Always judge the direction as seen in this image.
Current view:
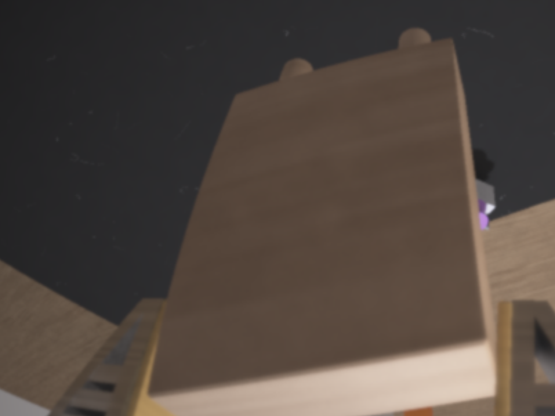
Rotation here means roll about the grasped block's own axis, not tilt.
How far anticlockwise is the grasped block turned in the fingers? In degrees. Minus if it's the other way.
6
